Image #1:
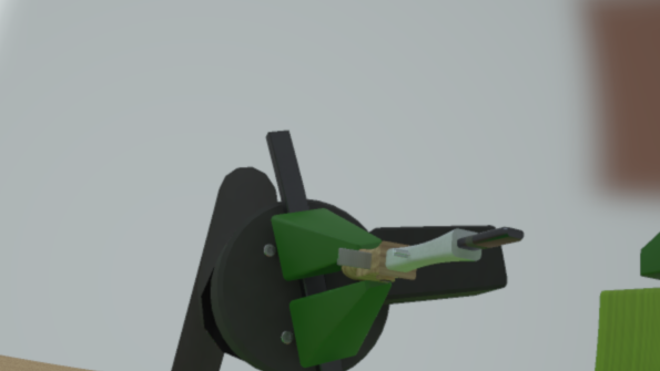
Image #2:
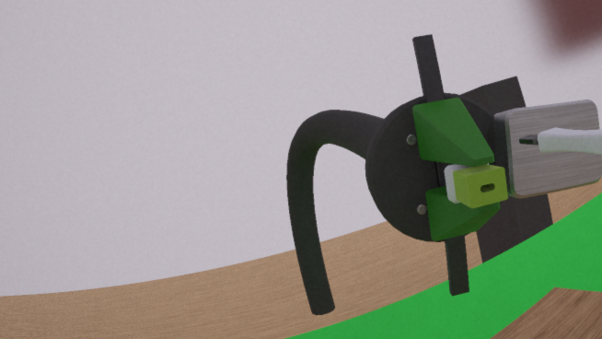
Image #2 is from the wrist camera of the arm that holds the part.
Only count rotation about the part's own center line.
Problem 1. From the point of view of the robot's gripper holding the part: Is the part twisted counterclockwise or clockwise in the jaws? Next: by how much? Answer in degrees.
Counterclockwise, 18°
